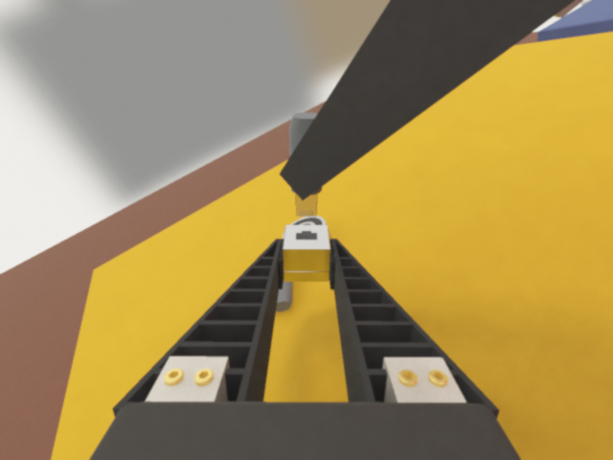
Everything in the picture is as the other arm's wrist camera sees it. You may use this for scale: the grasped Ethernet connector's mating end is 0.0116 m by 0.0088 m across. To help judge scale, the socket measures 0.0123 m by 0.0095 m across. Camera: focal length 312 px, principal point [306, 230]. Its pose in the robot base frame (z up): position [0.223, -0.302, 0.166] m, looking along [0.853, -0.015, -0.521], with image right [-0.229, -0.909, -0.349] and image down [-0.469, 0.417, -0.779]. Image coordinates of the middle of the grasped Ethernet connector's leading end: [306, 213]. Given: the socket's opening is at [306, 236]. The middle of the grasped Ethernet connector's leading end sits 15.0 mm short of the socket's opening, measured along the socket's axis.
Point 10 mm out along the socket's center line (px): [306, 221]

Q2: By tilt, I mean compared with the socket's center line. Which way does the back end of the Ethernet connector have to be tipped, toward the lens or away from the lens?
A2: Away from the lens

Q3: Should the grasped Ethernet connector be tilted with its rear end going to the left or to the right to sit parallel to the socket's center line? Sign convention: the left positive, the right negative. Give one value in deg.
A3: 0
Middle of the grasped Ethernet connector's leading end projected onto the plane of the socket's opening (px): [306, 236]
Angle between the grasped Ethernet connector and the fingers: 40°

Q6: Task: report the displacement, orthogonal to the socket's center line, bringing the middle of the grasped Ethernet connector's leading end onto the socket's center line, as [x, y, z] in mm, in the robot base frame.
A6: [0.0, -0.1, -0.1]

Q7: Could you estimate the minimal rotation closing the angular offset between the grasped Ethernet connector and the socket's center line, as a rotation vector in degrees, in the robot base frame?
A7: [1, 4, 2]
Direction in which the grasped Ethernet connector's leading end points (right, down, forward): [0.00, 0.81, 0.58]

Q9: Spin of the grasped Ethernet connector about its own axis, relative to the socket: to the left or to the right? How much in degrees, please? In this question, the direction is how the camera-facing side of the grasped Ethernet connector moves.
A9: 0°

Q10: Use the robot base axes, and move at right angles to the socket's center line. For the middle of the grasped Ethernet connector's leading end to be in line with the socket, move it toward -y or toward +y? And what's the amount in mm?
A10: 0.1 mm -y
